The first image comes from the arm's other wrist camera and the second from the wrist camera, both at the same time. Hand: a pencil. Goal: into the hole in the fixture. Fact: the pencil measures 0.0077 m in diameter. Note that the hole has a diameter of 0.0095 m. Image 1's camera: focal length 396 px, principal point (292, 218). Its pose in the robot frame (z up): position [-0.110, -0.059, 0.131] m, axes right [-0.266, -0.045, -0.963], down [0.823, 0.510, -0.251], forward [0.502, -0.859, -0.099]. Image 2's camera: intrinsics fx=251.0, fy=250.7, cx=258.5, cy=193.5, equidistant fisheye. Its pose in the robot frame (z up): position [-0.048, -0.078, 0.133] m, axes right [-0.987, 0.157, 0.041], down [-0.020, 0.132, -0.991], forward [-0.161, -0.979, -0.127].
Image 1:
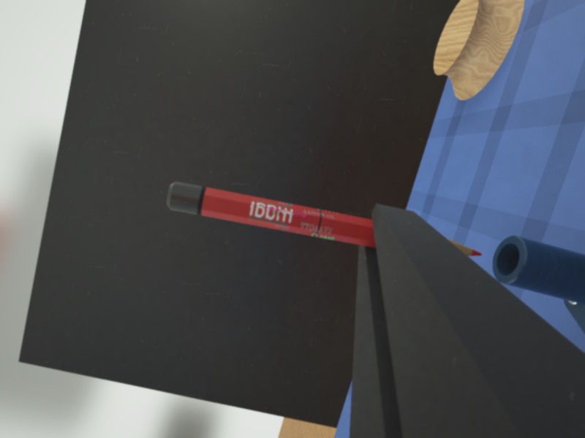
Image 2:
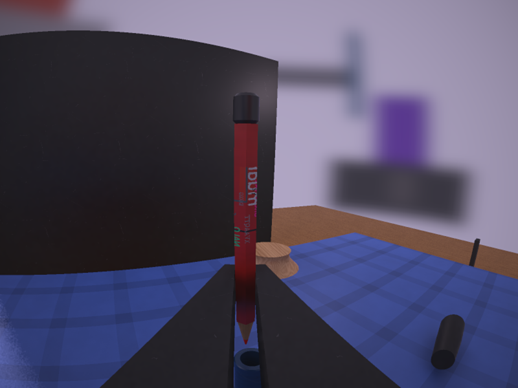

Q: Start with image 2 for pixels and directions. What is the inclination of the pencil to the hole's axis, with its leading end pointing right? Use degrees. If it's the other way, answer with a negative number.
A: 1

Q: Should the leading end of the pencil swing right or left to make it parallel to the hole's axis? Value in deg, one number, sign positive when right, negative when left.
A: -1

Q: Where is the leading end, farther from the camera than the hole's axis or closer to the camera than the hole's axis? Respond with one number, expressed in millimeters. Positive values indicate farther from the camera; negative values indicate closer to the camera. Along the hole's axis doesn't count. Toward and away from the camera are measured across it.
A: 2.5

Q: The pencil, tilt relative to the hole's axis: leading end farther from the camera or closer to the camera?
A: Farther

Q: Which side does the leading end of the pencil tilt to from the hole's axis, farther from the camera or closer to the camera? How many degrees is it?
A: 4° farther

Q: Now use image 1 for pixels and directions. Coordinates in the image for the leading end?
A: (480, 254)

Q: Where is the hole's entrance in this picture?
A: (507, 259)

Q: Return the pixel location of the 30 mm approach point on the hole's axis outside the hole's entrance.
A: (410, 233)

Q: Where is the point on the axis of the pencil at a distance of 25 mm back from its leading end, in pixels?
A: (401, 239)

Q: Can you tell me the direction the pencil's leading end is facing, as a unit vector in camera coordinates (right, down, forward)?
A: [0.97, 0.19, 0.14]

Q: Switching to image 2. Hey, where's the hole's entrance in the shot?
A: (251, 358)

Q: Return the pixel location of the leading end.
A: (245, 343)

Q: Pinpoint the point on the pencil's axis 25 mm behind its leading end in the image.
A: (245, 294)

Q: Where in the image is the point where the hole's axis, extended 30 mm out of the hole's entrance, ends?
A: (254, 298)

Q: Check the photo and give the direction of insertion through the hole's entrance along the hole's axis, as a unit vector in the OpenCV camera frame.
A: [-0.04, 0.99, 0.13]

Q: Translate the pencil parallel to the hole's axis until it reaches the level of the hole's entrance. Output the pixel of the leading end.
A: (245, 354)

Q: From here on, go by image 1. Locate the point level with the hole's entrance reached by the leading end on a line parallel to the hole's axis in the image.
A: (499, 259)

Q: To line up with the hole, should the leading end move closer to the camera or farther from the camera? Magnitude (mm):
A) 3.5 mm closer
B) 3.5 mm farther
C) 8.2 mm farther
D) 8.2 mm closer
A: A
